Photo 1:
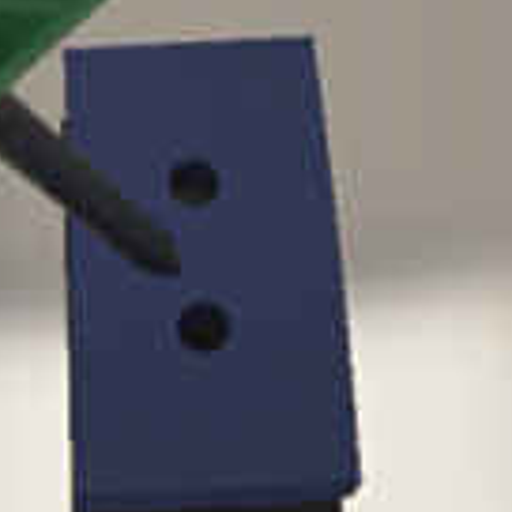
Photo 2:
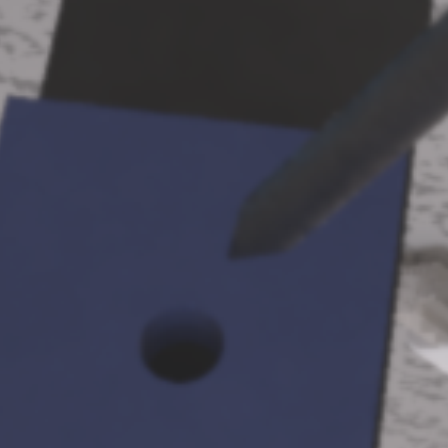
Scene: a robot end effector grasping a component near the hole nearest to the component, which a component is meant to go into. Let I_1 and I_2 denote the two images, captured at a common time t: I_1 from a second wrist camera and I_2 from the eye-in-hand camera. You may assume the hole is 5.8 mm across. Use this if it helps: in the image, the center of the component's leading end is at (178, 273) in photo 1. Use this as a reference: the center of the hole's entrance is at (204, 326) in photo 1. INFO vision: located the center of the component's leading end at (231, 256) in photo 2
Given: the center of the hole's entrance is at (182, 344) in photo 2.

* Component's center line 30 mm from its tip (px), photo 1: (46, 160)
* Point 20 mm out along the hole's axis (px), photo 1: (215, 257)
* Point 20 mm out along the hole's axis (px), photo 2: (175, 235)
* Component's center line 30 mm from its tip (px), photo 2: (447, 64)
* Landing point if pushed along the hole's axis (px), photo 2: (231, 345)
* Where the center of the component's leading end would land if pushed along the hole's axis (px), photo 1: (172, 330)
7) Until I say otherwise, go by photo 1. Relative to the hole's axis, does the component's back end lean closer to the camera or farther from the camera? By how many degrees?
Closer, 6°
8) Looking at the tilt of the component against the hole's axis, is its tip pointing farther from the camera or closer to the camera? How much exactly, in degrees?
Farther, 6°
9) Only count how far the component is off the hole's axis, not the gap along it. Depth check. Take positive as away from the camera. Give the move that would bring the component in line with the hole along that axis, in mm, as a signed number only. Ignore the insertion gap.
+1
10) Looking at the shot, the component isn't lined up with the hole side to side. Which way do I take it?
Right
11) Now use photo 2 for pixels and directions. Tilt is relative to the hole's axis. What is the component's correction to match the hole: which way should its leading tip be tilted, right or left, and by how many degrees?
Right, 21 degrees
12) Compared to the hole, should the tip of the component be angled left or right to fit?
Right.
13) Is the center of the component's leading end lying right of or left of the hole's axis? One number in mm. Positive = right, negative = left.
3
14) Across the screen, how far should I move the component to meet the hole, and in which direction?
3 mm to the left
